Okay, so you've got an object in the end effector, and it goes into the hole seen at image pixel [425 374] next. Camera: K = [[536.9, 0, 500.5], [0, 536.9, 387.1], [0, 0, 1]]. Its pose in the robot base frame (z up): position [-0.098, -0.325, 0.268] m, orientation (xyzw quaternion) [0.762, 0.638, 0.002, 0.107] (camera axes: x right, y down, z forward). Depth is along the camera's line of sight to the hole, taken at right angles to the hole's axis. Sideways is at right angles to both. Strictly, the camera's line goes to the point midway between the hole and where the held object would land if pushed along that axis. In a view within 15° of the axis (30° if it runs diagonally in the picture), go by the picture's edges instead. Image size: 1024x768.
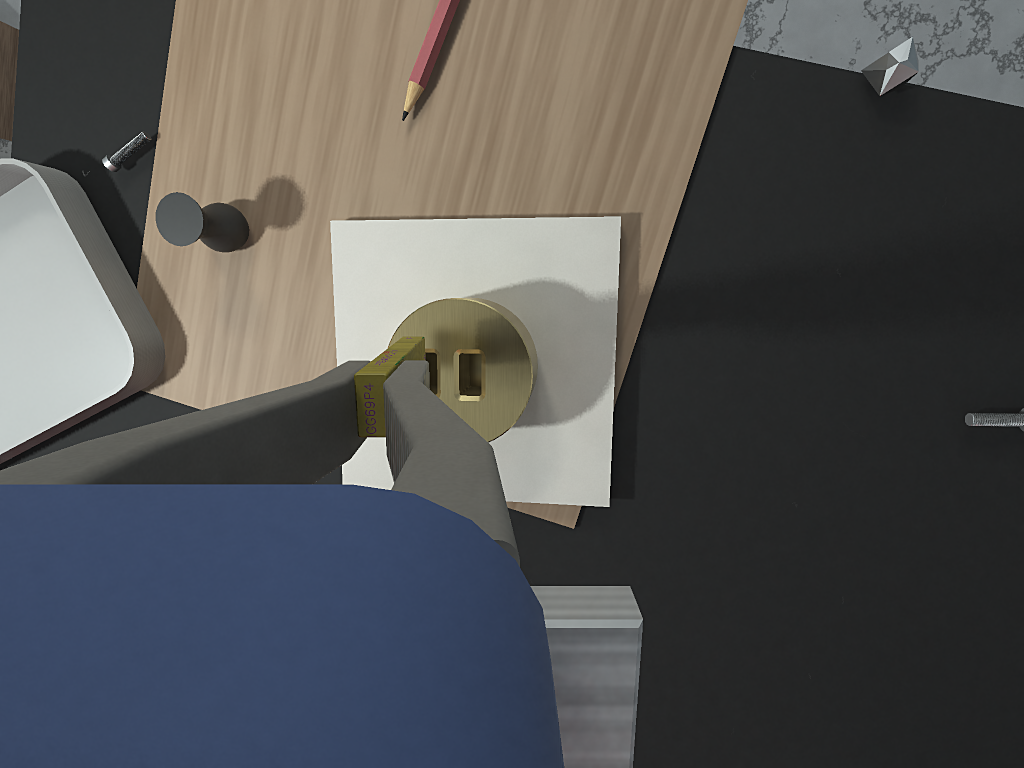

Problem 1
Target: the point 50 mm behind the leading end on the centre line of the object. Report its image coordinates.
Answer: (388, 388)
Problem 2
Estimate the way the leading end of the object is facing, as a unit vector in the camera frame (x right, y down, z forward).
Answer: [0.00, -0.23, 0.97]
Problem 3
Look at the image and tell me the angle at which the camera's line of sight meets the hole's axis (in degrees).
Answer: 18°
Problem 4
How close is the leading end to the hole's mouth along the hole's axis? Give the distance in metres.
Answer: 0.022 m
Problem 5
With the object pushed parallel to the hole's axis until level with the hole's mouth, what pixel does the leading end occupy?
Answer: (428, 352)
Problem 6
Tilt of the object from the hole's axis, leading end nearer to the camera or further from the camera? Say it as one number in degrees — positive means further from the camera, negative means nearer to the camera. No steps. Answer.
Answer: 5
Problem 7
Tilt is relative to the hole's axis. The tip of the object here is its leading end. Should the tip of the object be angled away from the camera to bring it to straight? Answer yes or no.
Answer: no
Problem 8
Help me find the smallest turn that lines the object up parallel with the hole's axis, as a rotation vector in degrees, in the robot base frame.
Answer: [7, -5, 0]
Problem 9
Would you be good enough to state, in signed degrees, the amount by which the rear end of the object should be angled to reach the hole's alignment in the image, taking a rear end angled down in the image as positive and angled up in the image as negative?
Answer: -7°
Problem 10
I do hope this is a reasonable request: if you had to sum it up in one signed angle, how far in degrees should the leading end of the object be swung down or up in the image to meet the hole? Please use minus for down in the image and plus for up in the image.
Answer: -7°
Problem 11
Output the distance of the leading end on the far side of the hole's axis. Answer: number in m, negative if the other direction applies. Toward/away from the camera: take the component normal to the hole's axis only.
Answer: -0.006
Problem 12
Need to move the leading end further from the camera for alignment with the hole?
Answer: Yes
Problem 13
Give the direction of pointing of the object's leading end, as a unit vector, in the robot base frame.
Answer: [-0.09, -0.12, -0.99]
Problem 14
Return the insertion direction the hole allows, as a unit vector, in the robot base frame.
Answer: [0.00, 0.00, -1.00]
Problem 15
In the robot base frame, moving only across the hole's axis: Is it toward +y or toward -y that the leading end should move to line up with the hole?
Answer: -y
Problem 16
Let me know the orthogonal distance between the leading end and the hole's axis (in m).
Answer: 0.010 m
